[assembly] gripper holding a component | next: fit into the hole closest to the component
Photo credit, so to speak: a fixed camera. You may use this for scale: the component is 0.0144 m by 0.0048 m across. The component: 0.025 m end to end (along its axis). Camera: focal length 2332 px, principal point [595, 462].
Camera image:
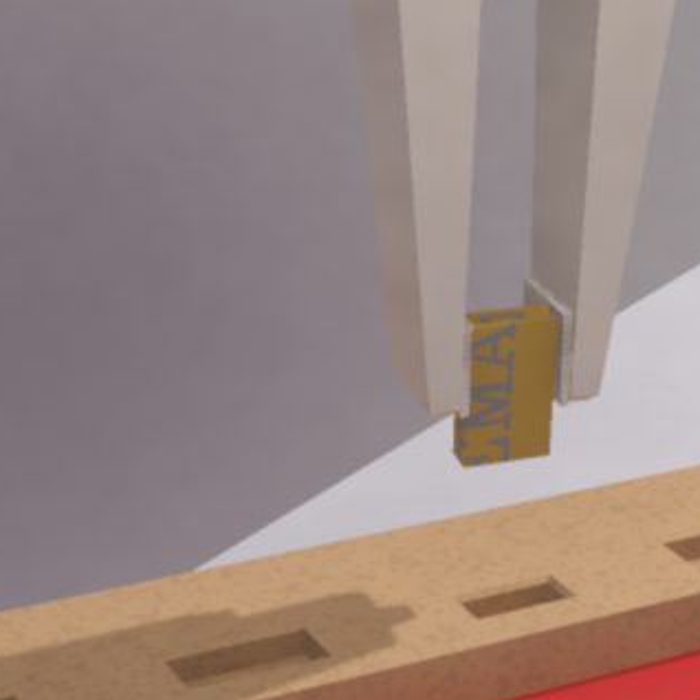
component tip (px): [501, 455]
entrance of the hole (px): [514, 596]
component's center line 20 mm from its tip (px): [506, 341]
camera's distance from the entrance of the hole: 36.8 cm
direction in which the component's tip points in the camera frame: [-0.06, 0.87, 0.50]
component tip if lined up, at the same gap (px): [519, 471]
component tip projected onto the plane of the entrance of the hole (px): [496, 579]
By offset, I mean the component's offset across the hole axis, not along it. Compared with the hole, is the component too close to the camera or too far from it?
Too far
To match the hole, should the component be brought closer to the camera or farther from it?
Closer
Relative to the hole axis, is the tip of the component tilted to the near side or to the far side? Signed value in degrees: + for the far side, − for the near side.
5.7
